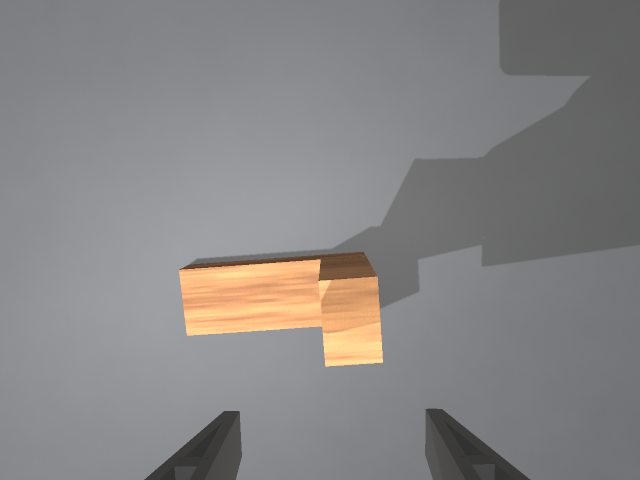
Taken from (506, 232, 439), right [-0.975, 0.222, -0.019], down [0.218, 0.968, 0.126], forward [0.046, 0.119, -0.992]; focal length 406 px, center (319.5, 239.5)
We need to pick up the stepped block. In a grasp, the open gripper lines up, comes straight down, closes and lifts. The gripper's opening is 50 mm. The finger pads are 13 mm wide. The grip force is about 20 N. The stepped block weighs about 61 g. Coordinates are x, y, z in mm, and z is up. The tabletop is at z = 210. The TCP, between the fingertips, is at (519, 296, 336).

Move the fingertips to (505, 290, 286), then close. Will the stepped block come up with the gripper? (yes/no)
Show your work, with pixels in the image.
Open fingertips: (297, 335) and (425, 333)
Their height above the table: 76 mm
Way in: clear.
Between the pads: nothing. They close 10 mm short of it.
Answer: no

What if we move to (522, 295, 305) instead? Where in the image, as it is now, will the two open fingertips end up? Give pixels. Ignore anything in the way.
(251, 377) and (395, 376)

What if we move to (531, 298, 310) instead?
(225, 398) and (373, 396)

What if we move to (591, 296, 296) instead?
(77, 408) and (209, 407)

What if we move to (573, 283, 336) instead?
(36, 427) and (217, 425)

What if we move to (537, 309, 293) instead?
(226, 405) and (357, 403)

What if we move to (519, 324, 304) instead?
(278, 450) and (418, 449)

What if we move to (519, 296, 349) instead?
(229, 466) and (438, 464)

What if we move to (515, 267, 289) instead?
(258, 286) and (391, 284)
